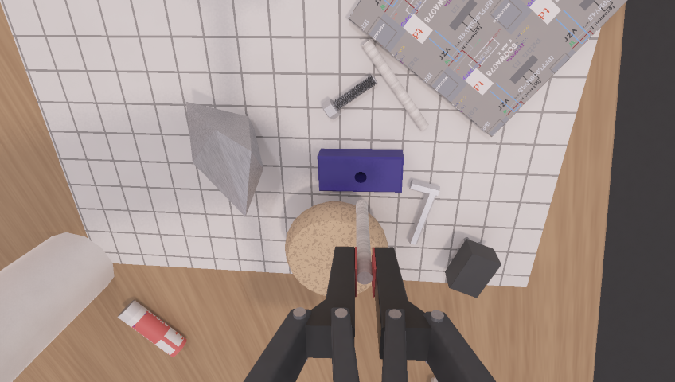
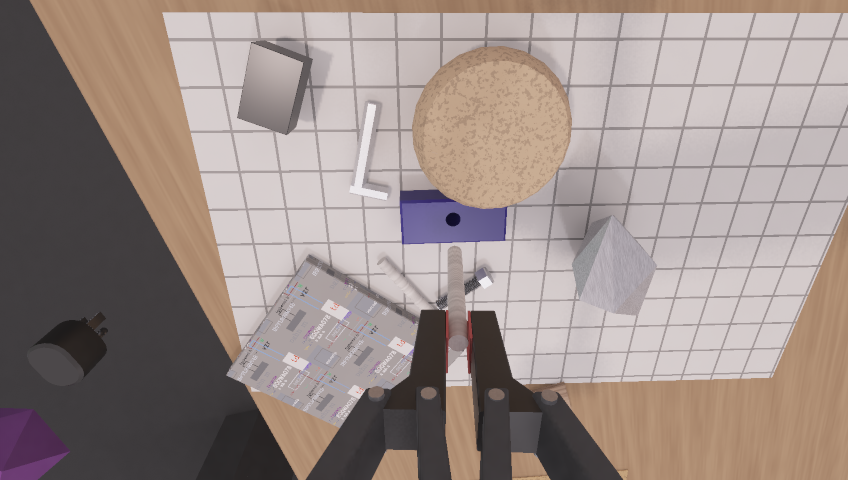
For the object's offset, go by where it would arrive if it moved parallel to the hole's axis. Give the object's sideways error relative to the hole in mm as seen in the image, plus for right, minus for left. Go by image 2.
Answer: -2.6 mm
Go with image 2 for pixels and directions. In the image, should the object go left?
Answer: No
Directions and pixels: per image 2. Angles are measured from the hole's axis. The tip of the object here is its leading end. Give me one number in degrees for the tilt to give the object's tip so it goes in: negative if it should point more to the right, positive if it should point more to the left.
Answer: +4°
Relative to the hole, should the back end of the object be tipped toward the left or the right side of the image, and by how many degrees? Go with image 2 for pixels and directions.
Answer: Toward the right side, 4 degrees
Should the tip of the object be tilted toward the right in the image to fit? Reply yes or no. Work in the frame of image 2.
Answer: no
